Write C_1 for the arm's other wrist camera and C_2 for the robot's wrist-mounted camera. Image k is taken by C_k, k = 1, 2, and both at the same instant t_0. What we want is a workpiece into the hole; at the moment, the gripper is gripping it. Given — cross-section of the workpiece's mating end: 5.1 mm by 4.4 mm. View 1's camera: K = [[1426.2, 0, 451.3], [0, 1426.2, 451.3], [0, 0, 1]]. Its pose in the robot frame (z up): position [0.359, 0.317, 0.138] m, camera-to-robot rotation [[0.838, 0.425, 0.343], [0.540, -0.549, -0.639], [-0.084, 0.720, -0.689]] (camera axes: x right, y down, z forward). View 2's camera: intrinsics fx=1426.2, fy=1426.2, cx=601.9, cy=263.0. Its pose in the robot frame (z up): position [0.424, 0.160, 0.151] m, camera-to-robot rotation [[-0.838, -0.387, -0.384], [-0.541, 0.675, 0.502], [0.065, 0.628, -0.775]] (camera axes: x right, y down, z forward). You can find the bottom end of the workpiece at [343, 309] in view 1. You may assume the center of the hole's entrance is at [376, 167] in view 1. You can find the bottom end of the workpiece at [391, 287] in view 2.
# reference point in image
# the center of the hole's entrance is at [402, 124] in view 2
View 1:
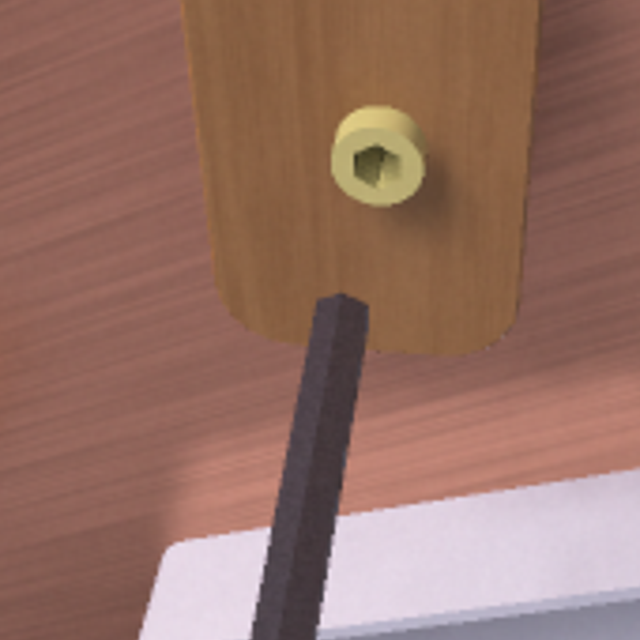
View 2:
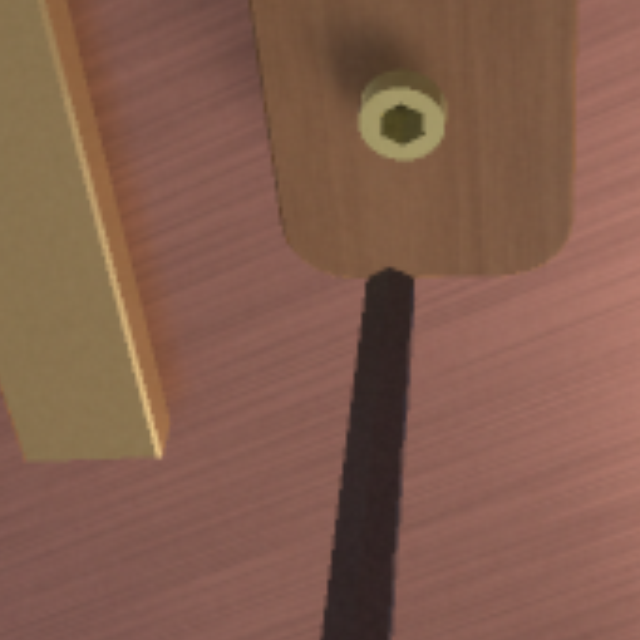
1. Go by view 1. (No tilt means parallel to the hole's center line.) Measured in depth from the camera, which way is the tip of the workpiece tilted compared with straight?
Toward the camera
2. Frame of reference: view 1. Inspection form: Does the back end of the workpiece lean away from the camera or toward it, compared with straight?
The back end leans 8.6° away from the camera.
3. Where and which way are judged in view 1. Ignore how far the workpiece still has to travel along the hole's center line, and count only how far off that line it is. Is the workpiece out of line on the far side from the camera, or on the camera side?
On the camera side, 2.4 mm.
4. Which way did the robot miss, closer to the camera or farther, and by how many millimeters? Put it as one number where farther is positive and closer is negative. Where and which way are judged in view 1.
-2.4 mm
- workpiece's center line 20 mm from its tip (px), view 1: [308, 505]
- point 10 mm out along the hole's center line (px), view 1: [364, 229]
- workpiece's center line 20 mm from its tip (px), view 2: [379, 413]
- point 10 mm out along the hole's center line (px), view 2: [397, 179]
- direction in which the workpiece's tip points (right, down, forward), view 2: [-0.08, -0.50, 0.86]
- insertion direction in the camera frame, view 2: [-0.07, -0.63, 0.78]
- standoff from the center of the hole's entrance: 24.3 mm
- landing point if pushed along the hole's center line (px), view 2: [402, 143]
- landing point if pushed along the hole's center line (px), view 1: [377, 146]
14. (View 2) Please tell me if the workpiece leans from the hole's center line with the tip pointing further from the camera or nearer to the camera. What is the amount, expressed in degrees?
8.7 degrees further
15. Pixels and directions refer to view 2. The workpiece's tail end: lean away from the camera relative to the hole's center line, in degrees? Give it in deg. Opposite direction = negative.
-8.7
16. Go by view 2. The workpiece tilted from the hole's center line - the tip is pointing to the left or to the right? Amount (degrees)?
0.6 degrees right
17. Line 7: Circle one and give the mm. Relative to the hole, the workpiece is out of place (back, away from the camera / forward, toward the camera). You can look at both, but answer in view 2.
Back, away from the camera, 2.4 mm
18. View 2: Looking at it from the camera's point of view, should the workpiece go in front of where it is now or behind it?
front
